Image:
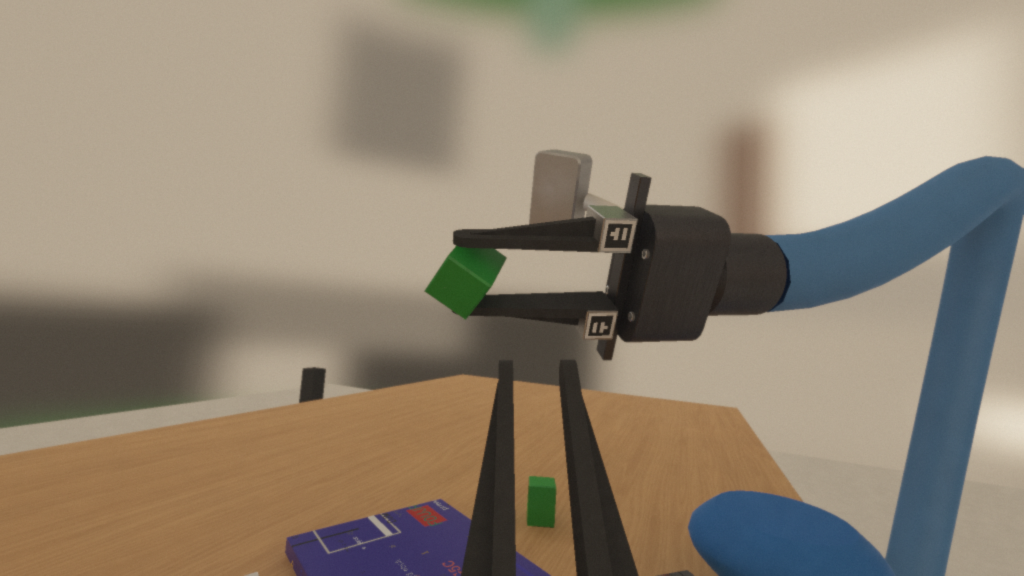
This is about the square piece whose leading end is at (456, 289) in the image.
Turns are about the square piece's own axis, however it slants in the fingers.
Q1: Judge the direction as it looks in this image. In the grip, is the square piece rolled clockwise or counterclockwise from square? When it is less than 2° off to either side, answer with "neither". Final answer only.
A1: clockwise
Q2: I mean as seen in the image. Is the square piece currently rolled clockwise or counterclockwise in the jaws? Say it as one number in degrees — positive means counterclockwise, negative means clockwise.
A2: -30
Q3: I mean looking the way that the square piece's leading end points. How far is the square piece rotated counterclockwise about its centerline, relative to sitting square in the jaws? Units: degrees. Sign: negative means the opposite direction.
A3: 30
